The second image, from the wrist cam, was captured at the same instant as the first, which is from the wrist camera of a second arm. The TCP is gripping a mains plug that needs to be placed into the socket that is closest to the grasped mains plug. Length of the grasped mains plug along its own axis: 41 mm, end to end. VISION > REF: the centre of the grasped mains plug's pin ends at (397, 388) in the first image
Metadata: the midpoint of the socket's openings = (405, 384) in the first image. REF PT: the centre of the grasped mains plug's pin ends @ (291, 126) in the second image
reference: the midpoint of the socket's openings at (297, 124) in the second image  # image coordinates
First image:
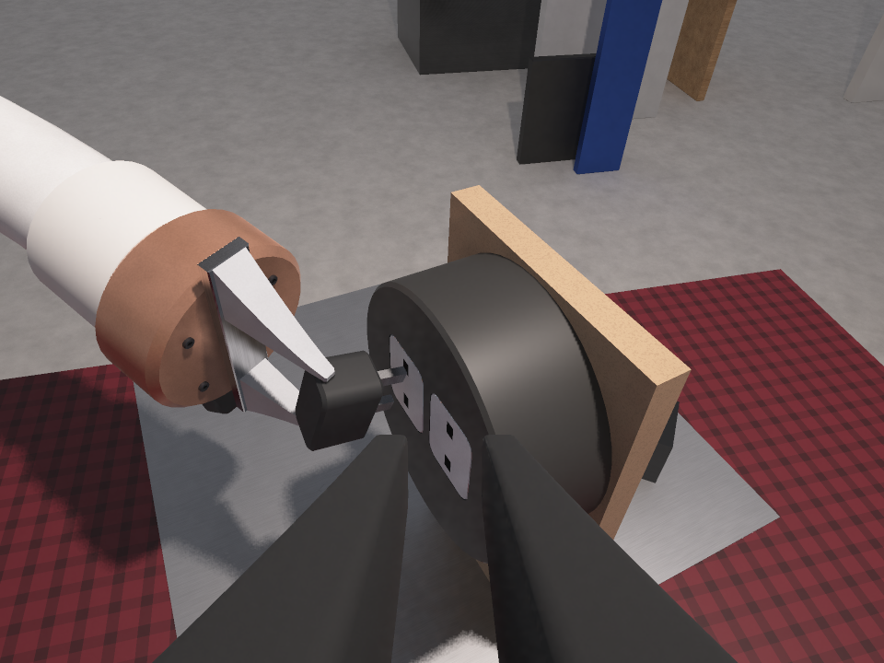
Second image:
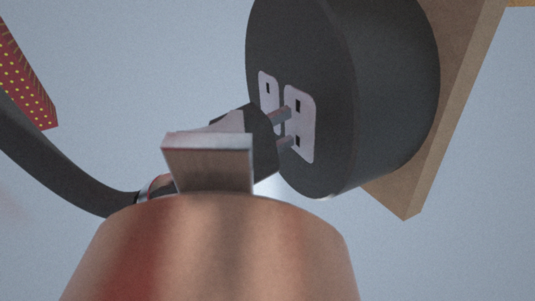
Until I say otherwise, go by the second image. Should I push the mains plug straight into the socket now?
Not yet. Swing the mains plug's back end 10° toward the top of the picture and 5° to the near side, pivoting on its leading end. Roll it 13° counterclockwise, as seen from its back end. Then slide it straight in.
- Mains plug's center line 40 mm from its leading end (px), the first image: (309, 407)
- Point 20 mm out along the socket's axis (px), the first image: (364, 400)
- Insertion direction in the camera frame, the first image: [0.87, -0.31, 0.38]
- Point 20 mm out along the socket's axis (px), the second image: (265, 133)
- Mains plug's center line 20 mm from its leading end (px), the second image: (260, 141)
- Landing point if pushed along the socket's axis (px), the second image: (297, 124)
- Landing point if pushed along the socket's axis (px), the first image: (406, 384)
